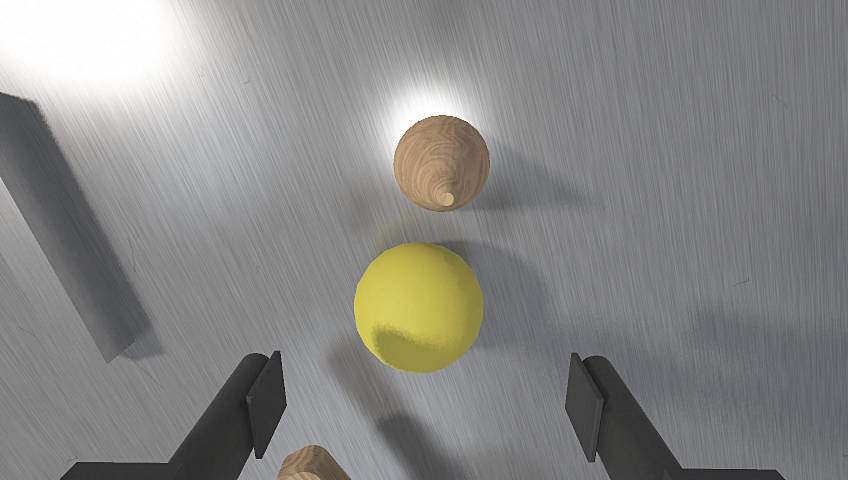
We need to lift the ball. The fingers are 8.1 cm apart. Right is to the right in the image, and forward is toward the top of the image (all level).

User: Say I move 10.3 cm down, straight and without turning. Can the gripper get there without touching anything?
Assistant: No.

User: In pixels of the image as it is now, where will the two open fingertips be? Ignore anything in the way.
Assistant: (348, 254) and (506, 255)

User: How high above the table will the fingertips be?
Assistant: -2.4 cm

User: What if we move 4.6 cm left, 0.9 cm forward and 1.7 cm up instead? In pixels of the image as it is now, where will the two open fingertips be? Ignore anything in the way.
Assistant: (71, 387) and (401, 390)

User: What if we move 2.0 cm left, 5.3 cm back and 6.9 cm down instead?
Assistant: (300, 383) and (470, 385)
